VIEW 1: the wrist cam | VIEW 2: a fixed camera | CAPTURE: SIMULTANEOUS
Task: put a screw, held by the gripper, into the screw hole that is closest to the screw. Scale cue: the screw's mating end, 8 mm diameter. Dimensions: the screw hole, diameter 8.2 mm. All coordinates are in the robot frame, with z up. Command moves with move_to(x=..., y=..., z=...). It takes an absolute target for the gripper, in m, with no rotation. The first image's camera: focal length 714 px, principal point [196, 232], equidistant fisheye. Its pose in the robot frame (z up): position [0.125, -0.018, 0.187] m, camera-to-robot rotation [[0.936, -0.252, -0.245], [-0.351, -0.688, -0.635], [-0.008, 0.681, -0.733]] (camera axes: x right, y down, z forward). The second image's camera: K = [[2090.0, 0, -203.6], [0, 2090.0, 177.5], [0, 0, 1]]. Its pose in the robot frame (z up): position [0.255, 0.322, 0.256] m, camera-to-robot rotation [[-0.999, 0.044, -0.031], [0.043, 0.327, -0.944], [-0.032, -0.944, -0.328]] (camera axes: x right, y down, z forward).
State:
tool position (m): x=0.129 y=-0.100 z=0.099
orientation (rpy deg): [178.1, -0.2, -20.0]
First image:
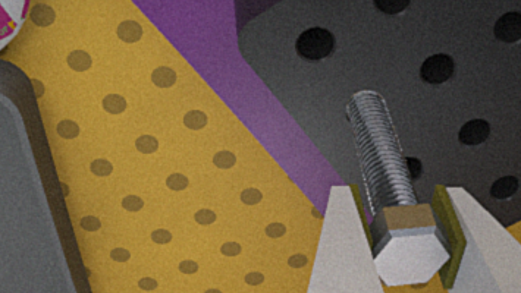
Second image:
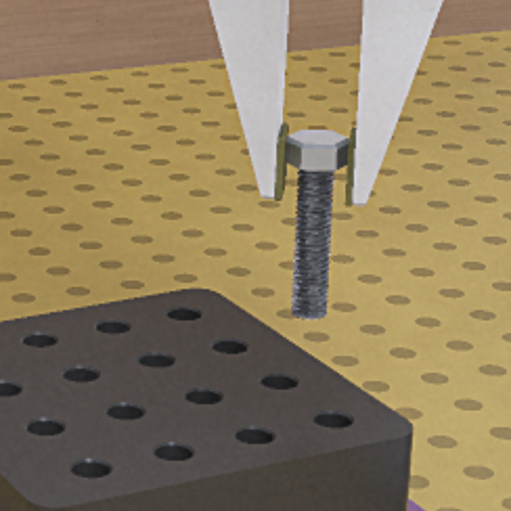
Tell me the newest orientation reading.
[178.1, -0.2, -20.0]
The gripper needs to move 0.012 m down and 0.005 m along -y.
move_to(x=0.129, y=-0.105, z=0.087)
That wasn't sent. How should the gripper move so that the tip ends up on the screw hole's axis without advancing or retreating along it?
move_to(x=0.123, y=-0.098, z=0.099)
